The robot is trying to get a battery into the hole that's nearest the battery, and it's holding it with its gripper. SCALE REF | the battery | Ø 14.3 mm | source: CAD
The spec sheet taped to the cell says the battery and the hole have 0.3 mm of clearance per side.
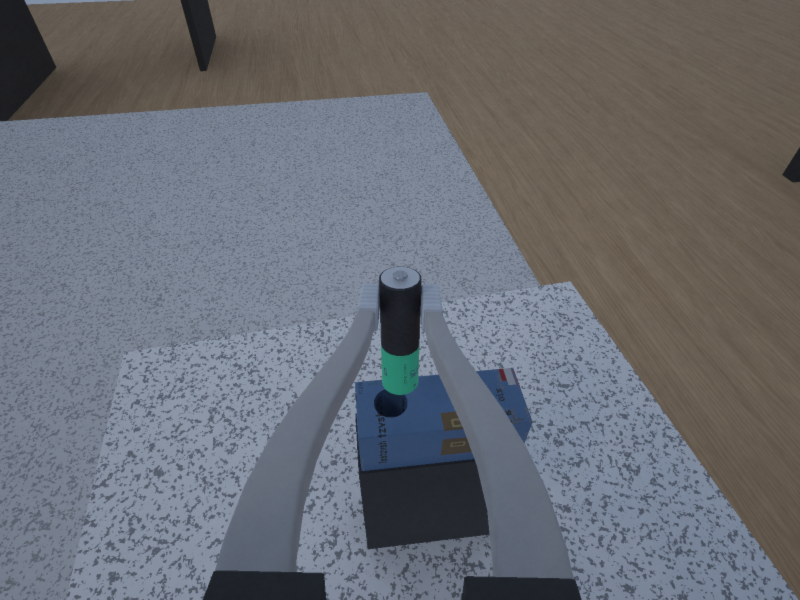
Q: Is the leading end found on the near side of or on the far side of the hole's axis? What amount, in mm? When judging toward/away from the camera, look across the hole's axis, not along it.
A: 6 mm to the near side
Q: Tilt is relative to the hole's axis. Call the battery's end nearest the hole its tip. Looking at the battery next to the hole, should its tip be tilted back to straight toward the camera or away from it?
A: Its tip should be tilted back away from the camera.
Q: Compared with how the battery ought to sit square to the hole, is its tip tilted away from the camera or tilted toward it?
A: Toward it
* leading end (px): (400, 381)
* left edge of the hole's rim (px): (373, 402)
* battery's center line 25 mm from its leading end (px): (400, 334)
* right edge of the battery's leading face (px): (418, 381)
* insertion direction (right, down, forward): [0.00, 0.71, 0.70]
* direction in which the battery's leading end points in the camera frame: [0.00, 0.80, 0.60]
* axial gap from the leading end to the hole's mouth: 24 mm
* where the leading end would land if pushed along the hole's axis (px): (399, 414)
